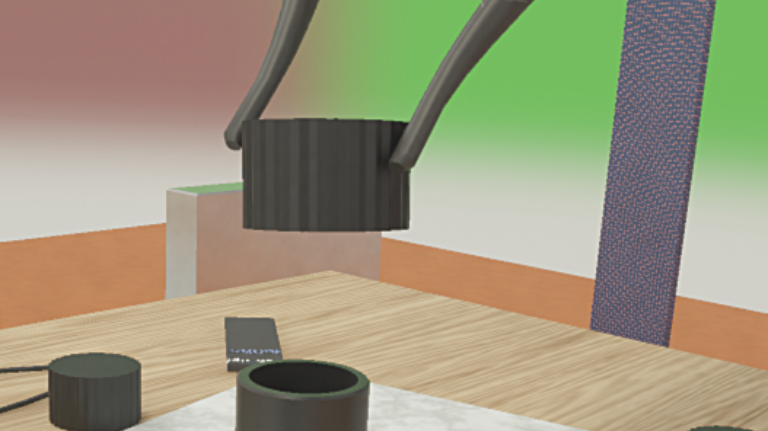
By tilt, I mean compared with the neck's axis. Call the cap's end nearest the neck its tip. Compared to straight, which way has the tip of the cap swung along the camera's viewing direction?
Toward the camera
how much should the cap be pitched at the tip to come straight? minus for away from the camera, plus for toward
-7°
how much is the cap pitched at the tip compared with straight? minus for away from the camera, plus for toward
+7°
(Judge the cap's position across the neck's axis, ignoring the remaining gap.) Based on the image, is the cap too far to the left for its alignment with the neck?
No
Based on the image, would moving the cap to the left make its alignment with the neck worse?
No
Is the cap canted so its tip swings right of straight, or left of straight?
Right
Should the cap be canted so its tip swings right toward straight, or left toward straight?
Left
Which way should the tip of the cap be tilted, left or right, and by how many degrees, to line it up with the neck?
Left, 2 degrees
